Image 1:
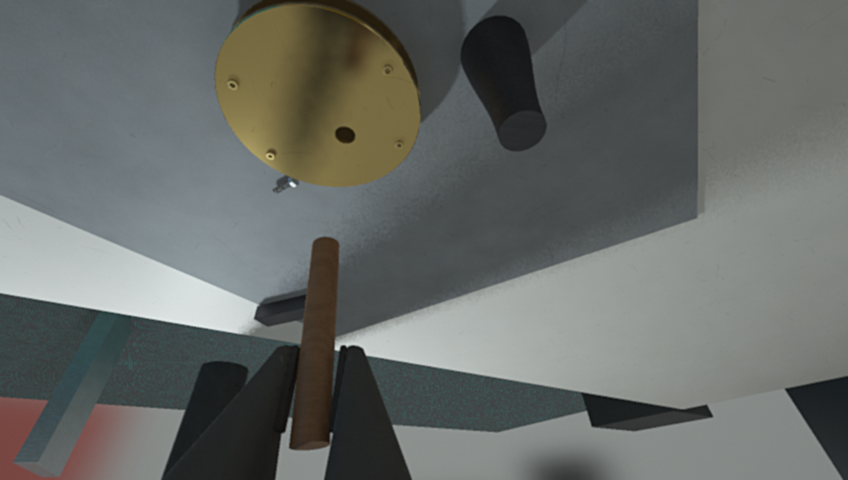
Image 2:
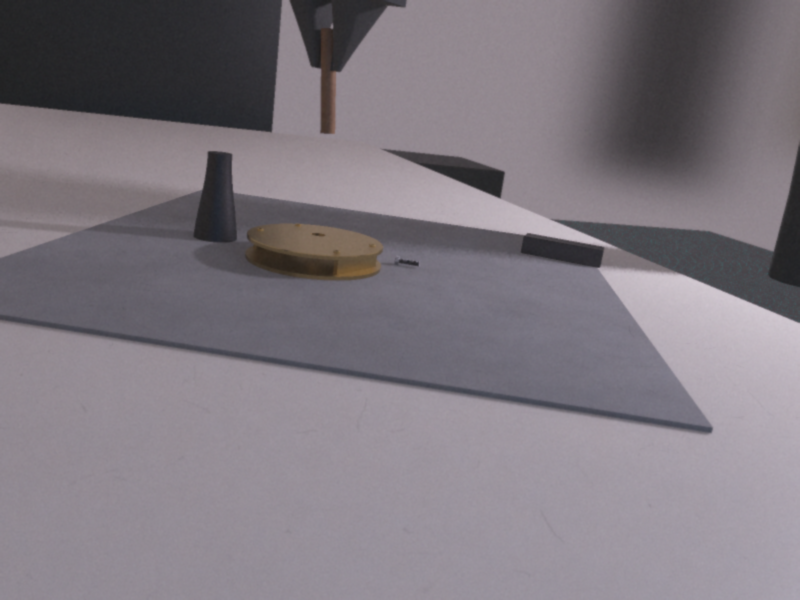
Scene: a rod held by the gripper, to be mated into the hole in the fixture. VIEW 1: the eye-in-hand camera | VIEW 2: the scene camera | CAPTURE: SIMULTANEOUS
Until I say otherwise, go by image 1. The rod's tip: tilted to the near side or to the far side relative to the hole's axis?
far side

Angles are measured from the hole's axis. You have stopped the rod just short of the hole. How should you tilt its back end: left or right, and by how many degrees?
Left, 3°

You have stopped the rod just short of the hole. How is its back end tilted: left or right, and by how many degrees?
Right, 3°

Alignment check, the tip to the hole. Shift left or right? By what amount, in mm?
0.5 mm right

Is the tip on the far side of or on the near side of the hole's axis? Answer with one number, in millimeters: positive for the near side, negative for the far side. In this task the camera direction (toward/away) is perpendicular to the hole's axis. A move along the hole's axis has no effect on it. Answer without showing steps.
0.8
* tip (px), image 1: [326, 245]
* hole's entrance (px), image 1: [345, 135]
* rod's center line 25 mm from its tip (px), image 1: [321, 303]
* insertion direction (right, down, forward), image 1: [-0.04, -0.79, 0.61]
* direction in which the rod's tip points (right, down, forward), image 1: [-0.12, -0.76, 0.64]
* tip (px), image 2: [327, 133]
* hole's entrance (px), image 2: [318, 234]
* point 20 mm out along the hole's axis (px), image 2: [321, 206]
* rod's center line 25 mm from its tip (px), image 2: [328, 95]
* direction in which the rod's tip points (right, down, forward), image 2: [-0.04, 0.96, 0.27]
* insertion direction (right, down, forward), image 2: [-0.13, 0.95, 0.28]
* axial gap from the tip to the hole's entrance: 70.2 mm
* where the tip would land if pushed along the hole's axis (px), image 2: [317, 234]
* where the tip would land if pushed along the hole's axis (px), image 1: [344, 133]
